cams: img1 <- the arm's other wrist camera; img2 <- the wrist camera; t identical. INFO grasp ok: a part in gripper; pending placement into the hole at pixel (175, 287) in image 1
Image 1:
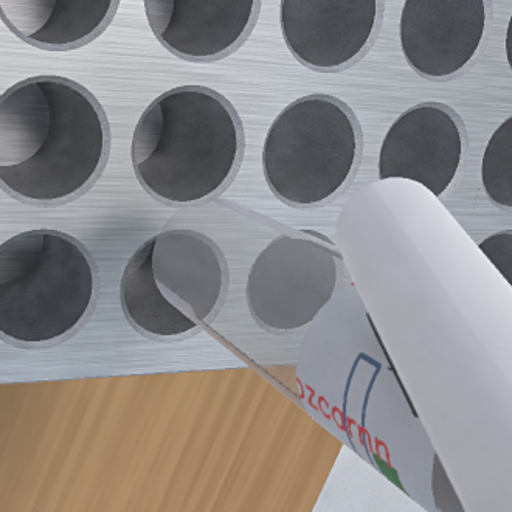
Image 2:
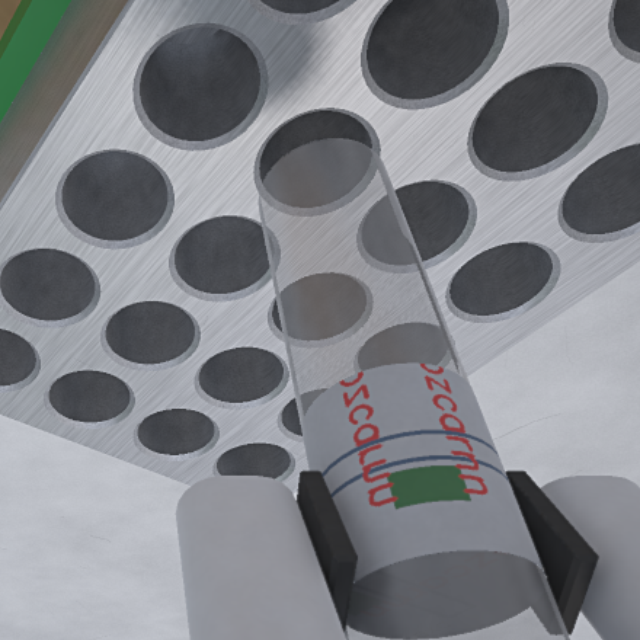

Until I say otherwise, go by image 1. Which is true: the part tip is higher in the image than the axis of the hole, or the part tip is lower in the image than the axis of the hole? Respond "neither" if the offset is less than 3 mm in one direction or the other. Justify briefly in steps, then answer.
Leading end at (205, 254), hole at (175, 287)
Gap along the axis ≈ 30.2 mm
Pushed straight in, it lands at (143, 216)
Its miss has a component of 73.6 px up in the image
Scale that way ≈ 4.64 px/mm
Offset = 73.6 / 4.64 = 15.9 mm
Answer: Higher
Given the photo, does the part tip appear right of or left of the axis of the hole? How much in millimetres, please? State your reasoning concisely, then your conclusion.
Leading end at (205, 254), hole at (175, 287)
Gap along the axis ≈ 30.2 mm
Pushed straight in, it lands at (143, 216)
Its miss has a component of 33.4 px left
Scale that way ≈ 4.5 px/mm
Offset = 33.4 / 4.5 = 7.4 mm
Answer: 7.4 mm left
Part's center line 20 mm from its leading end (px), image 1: (262, 289)
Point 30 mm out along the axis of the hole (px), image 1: (240, 335)
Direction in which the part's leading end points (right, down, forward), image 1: [-0.35, -0.27, 0.90]
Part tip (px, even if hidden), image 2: (321, 191)
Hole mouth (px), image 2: (200, 91)
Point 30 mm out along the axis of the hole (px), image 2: (213, 186)
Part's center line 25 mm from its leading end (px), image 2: (351, 296)
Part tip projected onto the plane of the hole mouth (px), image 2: (293, 95)
